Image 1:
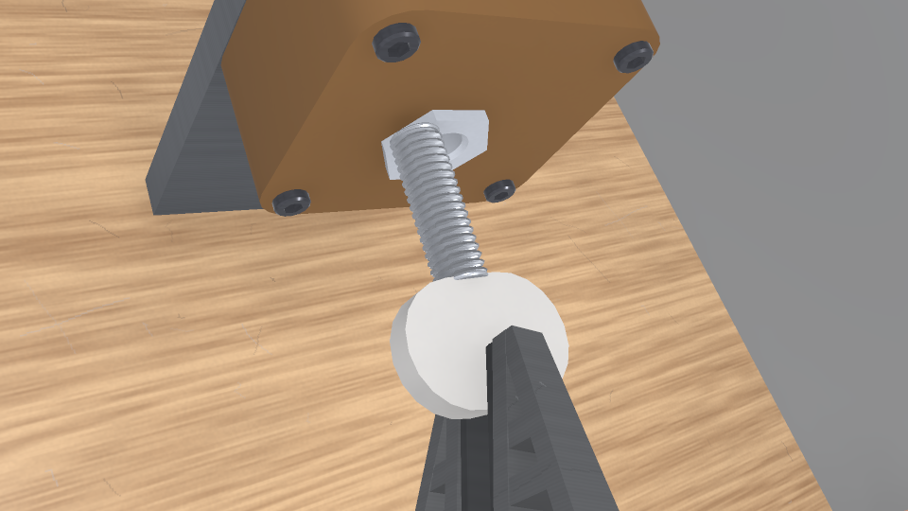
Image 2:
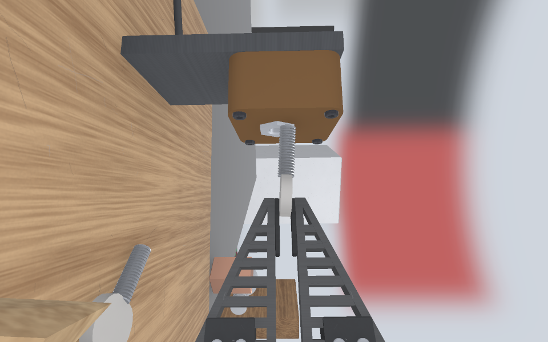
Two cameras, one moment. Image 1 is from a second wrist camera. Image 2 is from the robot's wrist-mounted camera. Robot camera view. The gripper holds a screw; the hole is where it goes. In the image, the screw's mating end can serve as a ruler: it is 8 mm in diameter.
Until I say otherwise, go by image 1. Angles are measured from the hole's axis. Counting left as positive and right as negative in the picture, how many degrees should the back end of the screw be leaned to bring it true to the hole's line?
-2°

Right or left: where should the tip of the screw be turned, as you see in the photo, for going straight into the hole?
left

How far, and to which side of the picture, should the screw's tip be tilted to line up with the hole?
2° to the left

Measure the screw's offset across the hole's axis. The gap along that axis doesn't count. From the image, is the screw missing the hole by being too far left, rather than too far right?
Yes

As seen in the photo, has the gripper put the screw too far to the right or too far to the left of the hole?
It has put it too far to the left.

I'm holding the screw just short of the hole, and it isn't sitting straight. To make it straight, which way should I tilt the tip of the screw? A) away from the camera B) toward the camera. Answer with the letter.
A

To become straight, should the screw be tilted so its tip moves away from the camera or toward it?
It should be tilted so its tip moves away from the camera.

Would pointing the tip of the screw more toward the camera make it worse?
Yes

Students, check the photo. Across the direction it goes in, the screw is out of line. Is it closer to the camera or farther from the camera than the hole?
Closer

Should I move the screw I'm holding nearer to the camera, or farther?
I should move it farther.
